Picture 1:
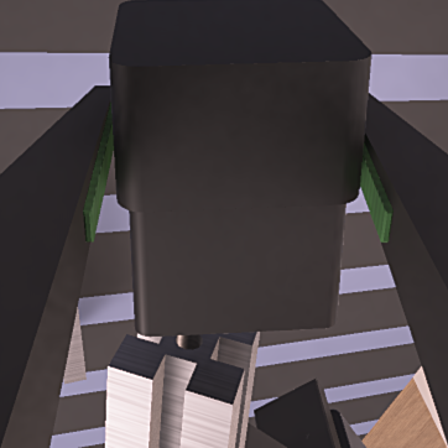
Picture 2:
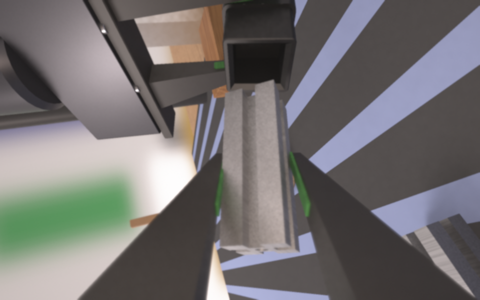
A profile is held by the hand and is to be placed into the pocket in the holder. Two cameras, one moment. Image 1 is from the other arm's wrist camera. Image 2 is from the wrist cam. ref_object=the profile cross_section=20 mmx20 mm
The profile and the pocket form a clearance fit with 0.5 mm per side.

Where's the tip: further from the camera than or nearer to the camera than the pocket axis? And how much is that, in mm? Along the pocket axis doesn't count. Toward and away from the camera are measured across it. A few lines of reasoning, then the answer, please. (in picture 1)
Picture 1: tip at (189, 340), pocket at (227, 270)
Picture 2: tip at (257, 101), pocket at (258, 68)
Let g be the gap along the axis, d the offset away from picture 1's camera, and s the offset to the right in picture 1
s ≈ -6.1 mm
In picture 1 it looks 11.0 mm out along the axis: 0.8 g - 0.6 d - 0.02 s = 11.0
In picture 2 it looks -0.6 mm across the axis (right is positive): 1.0 d - 0.03 s = -0.6
Solving: g = 13.0 mm, d = -0.8 mm
Answer: Nearer, 0.8 mm

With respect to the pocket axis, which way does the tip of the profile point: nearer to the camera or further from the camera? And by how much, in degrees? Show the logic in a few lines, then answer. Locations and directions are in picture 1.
Tip at (189, 340)
20 mm back along its center line: (181, 429)
If it were straight, that would be at (190, 431)
The difference has a component of 1.8 px further from the camera
At about 4.84 px/mm, that's 1.8 / 4.84 = 0.4 mm
Its tail end leans asin(0.4 / 20) = 1° that way, so its tip points nearer to the camera
Answer: Nearer, 1 deg

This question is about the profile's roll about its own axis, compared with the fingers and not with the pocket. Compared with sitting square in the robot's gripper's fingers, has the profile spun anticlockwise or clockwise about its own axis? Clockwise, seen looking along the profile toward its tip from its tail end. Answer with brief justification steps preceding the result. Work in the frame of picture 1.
Across its tip, its midline runs from (132, 323) to (248, 357)
Square in the fingers, that would run from (128, 339) to (249, 340)
So it's rolled about 21° anticlockwise
Answer: Anticlockwise

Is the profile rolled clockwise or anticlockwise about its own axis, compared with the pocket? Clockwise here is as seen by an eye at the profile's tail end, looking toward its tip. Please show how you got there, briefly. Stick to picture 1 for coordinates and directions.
Across its tip, its midline runs from (132, 323) to (248, 357)
Matched to the pocket, that would run from (128, 339) to (249, 340)
So it's rolled about 21° anticlockwise
Answer: Anticlockwise

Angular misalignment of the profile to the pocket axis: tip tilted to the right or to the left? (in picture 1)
Right

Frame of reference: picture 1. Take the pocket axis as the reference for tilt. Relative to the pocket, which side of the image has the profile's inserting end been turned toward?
Right
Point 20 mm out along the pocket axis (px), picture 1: (226, 369)
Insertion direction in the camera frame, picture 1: [-0.01, -0.94, -0.35]
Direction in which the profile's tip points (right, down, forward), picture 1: [0.07, -0.93, -0.37]
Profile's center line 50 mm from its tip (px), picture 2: (260, 222)
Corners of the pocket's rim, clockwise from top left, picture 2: (232, 47), (286, 47), (280, 86), (234, 86)
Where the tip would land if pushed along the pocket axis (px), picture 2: (256, 79)
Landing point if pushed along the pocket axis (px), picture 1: (188, 273)
